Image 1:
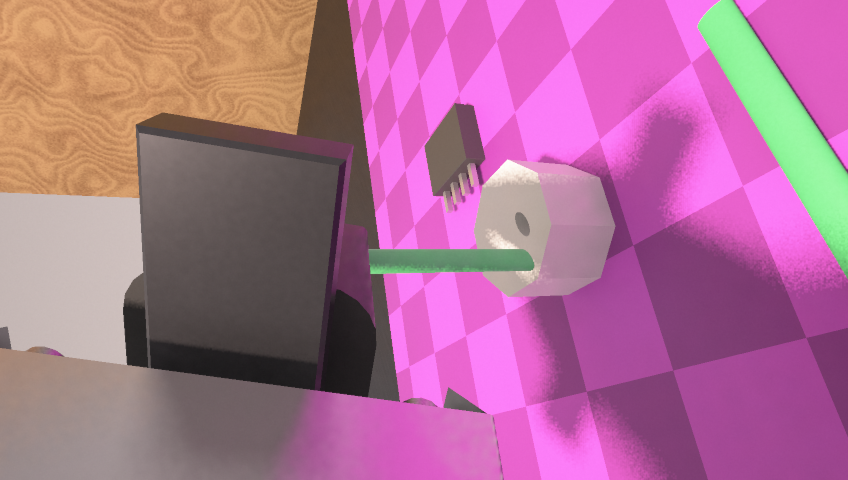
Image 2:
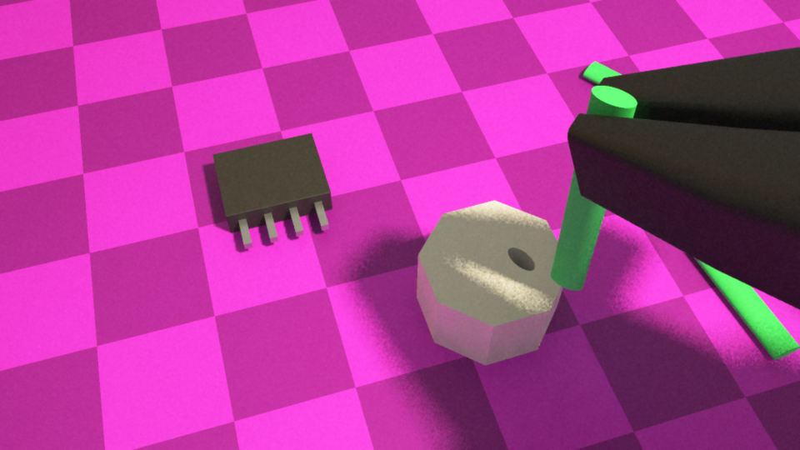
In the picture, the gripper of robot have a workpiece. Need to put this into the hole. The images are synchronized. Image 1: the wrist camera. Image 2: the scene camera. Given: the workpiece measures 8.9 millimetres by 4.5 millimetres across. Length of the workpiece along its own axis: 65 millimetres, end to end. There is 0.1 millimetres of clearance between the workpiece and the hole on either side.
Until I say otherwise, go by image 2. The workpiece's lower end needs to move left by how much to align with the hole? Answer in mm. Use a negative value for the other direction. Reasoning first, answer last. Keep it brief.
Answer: Tip at (566, 280), hole at (521, 259)
Gap along the axis ≈ 6.4 mm
Pushed straight in, it lands at (562, 293)
Its miss has a component of 48.7 px right
Scale that way ≈ 3.81 px/mm
Offset = 48.7 / 3.81 = 12.8 mm
So: 12.8

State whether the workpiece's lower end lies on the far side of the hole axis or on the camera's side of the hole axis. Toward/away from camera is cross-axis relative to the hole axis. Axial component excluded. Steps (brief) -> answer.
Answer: Image 2: tip at (566, 280), hole at (521, 259)
Image 1: tip at (525, 259), hole at (522, 223)
Let g be the gap along the axis, d the offset away from image 2's camera, and s the offset to the right in image 2
s ≈ 12.8 mm
In image 2 it looks -2.8 mm out along the axis: 0.58 g + 0.82 d - 0.04 s = -2.8
In image 1 it looks -1.2 mm out along the axis: 0.82 g - 0.1 d - 0.56 s = -1.2
Solving: g = 6.4 mm, d = -7.3 mm
So: Camera's side

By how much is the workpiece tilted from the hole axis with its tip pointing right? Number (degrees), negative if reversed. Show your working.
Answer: Tip at (566, 280)
50 mm back along its center line: (600, 149)
If it were straight, that would be at (610, 148)
The difference has a component of 9.5 px left
At about 5.05 px/mm, that's 9.5 / 5.05 = 1.9 mm
Its tail end leans asin(1.9 / 50) = 2° that way, so its tip points right
So: 2

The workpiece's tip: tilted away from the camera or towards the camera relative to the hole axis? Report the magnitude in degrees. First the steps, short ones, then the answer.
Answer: Tip at (566, 280)
50 mm back along its center line: (600, 149)
If it were straight, that would be at (610, 148)
The difference has a component of 3.1 px towards the camera
At about 3.56 px/mm, that's 3.1 / 3.56 = 0.9 mm
Its tail end leans asin(0.9 / 50) = 1° that way, so its tip points away from the camera
So: 1° away

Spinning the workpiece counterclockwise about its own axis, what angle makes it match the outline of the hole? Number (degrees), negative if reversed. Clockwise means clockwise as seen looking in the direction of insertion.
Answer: -17

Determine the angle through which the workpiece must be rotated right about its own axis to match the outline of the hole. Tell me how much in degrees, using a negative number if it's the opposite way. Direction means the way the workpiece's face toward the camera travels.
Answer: -17
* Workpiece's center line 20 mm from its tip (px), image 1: (456, 260)
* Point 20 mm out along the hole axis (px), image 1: (460, 222)
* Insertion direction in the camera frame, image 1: [0.91, 0.01, 0.41]
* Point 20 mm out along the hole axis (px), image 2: (531, 214)
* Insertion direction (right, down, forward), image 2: [0.00, 0.59, 0.81]
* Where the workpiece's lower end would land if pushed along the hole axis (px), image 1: (545, 259)
